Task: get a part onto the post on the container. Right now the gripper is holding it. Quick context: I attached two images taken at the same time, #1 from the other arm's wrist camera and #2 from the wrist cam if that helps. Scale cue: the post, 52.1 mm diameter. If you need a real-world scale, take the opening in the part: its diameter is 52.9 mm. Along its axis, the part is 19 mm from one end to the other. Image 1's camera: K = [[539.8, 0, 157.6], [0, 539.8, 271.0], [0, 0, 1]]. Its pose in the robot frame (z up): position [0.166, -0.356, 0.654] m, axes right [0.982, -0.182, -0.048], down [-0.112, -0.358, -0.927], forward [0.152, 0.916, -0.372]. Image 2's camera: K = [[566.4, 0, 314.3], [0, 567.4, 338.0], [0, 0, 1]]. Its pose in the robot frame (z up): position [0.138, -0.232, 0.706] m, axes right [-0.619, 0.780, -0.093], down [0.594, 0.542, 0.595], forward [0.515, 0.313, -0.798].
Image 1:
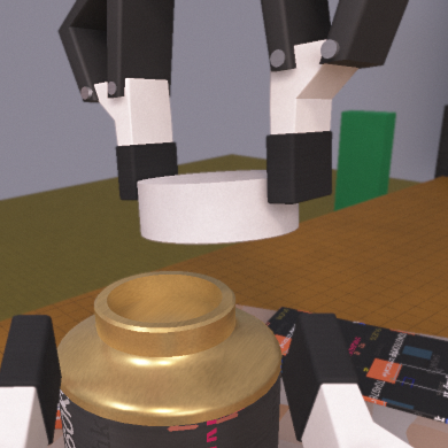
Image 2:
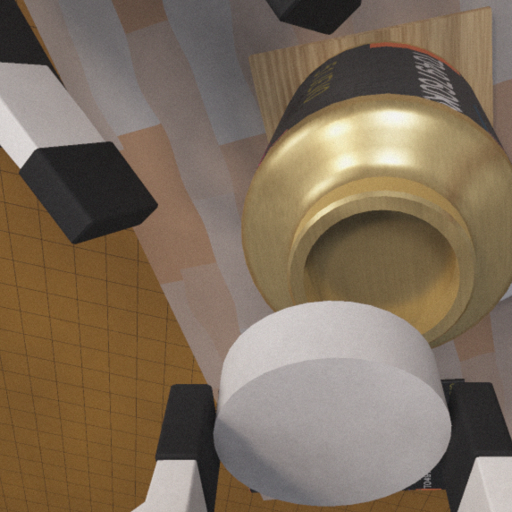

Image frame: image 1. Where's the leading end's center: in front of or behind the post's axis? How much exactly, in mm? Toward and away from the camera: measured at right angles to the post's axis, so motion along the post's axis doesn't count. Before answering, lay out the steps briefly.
Image 1: leading end at x=218, y=229, post at x=164, y=296
Image 2: leading end at x=329, y=384, post at x=380, y=282
Let g be the gap along the axis, d the offset away from image 1's camera, and s the offset to the right in image 1
s ≈ 20.4 mm
In image 1 it looks 23.2 mm out along the axis: 0.91 g + 0.41 d - 0.02 s = 23.2
In image 2 it looks -13.3 mm across the axis (right is positive): 0.57 d - 0.82 s = -13.3
Solving: g = 23.2 mm, d = 6.0 mm
=> 6.0 mm behind
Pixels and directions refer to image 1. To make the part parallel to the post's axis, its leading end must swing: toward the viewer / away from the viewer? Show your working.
Leading end at x=218, y=229
10 mm back along its center line: x=217, y=201
If it were straight, that would be at x=218, y=202
The difference has a component of 1.1 px away from the viewer
At about 0.73 px/mm, that's 1.1 / 0.73 = 1.5 mm
Its tail end leans asin(1.5 / 10) = 9° that way, so its leading end points toward the viewer
=> Away
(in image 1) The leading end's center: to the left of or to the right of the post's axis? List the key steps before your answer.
Leading end at x=218, y=229, post at x=164, y=296
Gap along the axis ≈ 23.2 mm
Pushed straight on, it lands at x=218, y=288
Its miss has a component of 54.7 px to the right
Scale that way ≈ 2.69 px/mm
Offset = 54.7 / 2.69 = 20.3 mm
=> Right
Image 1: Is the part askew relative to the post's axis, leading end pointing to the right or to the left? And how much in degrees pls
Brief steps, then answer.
Leading end at x=218, y=229
10 mm back along its center line: x=217, y=201
If it were straight, that would be at x=218, y=202
The difference has a component of 0.8 px to the left
At about 2.83 px/mm, that's 0.8 / 2.83 = 0.3 mm
Its tail end leans asin(0.3 / 10) = 2° that way, so its leading end points to the right
=> 2° right
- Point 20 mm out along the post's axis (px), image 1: x=162, y=244
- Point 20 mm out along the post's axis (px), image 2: x=380, y=324
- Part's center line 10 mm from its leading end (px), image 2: x=330, y=413
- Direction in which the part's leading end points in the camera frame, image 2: [-0.02, -0.67, 0.74]
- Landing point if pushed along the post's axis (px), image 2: x=334, y=332
